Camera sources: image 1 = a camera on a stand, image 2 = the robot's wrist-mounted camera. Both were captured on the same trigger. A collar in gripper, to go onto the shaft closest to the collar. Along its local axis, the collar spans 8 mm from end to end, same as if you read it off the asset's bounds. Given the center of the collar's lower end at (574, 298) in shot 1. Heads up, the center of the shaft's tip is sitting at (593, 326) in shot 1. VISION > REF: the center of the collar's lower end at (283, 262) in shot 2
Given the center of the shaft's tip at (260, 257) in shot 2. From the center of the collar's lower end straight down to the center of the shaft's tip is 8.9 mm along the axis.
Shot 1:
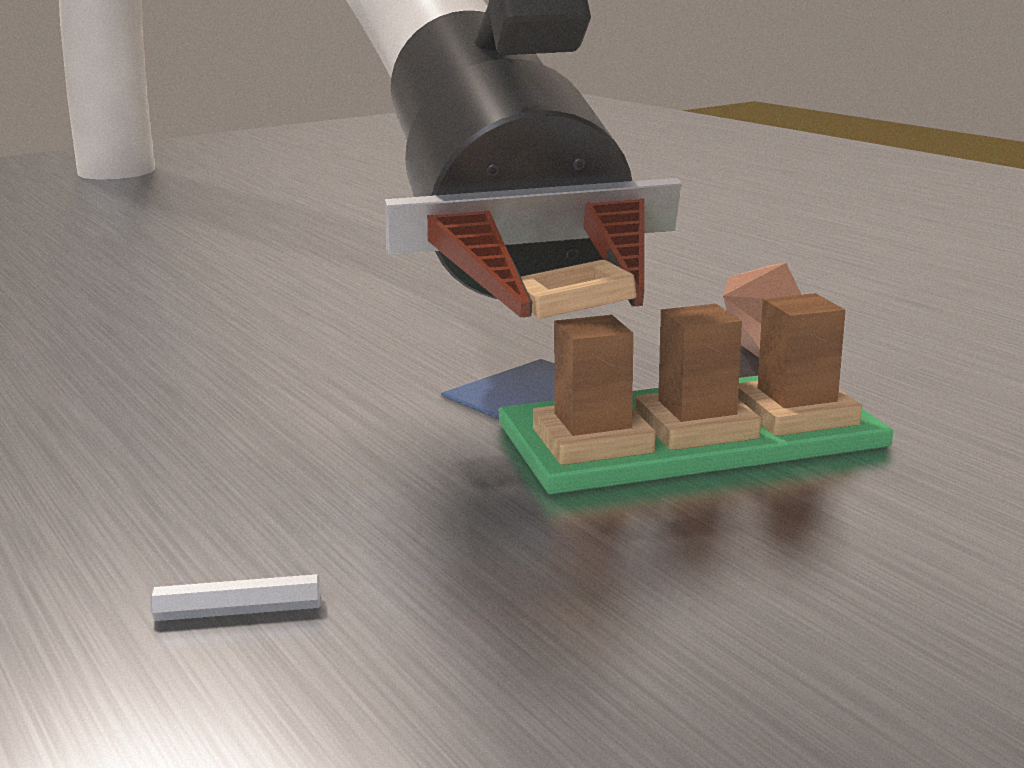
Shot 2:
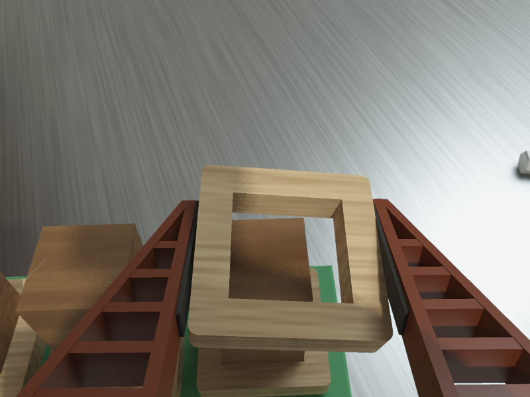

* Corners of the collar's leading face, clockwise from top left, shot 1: (514, 299), (606, 279), (638, 297), (538, 319)
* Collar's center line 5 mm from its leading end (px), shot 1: (572, 285)
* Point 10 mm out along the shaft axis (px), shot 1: (593, 299)
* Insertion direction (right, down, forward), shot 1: [0.02, 0.93, 0.36]
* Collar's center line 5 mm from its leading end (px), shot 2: (287, 251)
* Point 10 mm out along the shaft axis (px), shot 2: (259, 233)
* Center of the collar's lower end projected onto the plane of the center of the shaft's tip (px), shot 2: (282, 283)
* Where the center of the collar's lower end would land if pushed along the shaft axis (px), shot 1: (574, 322)
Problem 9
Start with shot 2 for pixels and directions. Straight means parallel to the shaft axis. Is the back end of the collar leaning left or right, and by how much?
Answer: Right, 7°
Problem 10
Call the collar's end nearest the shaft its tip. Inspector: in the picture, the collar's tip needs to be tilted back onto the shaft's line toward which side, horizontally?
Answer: Right
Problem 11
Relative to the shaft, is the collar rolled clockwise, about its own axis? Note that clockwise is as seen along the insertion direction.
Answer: Yes
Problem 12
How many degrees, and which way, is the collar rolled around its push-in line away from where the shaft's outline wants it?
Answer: 2° clockwise.
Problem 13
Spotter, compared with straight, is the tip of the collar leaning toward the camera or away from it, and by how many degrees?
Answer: Away from the camera, 5°
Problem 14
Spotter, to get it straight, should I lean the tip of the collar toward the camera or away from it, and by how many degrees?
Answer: Toward the camera, 5°
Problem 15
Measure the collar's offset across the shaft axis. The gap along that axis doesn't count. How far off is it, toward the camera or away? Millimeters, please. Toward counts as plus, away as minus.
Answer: +6.6 mm
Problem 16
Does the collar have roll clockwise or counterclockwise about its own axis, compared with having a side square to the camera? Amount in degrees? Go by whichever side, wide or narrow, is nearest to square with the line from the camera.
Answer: Counterclockwise, 19°
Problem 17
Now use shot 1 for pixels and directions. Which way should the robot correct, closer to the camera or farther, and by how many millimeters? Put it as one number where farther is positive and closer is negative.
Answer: -4.9 mm
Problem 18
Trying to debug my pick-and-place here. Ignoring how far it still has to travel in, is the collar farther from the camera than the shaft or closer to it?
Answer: Farther
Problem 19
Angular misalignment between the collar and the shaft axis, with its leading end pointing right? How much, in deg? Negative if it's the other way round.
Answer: 8
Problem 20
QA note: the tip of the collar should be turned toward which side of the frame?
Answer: Left
